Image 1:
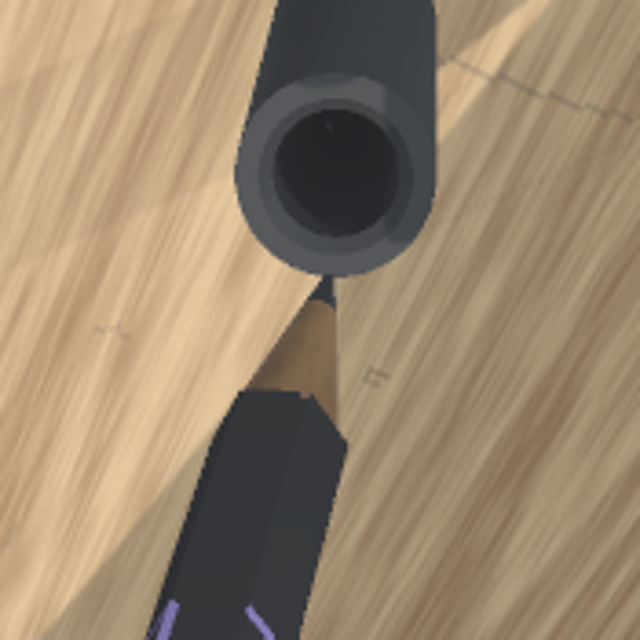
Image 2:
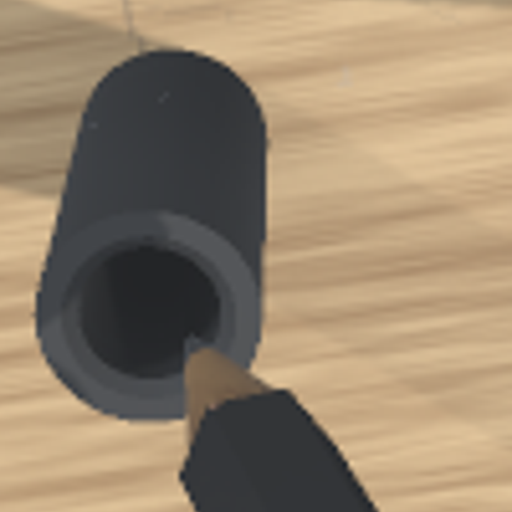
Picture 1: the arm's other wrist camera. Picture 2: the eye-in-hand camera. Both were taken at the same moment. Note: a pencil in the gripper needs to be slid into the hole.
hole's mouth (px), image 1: (335, 178)
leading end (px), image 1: (328, 279)
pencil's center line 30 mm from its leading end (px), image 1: (250, 541)
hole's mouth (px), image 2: (149, 318)
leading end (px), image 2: (191, 342)
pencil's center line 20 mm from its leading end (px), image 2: (258, 461)
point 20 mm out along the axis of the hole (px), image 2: (133, 434)
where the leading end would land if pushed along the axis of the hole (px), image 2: (197, 288)
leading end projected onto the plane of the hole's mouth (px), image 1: (334, 230)
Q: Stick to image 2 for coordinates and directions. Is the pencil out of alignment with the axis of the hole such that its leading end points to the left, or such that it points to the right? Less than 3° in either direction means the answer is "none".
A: left
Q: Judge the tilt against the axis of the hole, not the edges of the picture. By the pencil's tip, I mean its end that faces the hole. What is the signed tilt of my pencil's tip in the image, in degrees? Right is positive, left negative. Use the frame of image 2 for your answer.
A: -12°
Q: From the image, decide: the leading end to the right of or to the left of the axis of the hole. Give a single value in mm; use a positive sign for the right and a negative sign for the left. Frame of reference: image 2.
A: 2.9
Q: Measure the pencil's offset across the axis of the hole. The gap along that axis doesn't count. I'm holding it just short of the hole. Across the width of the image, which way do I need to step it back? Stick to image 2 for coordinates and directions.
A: To the left.
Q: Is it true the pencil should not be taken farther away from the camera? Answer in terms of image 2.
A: No
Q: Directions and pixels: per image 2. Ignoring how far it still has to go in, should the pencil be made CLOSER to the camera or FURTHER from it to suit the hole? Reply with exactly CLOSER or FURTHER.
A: FURTHER
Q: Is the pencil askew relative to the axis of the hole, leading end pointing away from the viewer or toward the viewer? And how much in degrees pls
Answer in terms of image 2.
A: away, 2°
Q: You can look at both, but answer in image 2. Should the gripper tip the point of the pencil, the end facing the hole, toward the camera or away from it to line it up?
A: Toward the camera
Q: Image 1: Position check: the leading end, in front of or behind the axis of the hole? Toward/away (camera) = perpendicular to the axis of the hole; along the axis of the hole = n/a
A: behind
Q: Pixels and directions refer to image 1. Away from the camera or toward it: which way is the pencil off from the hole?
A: away
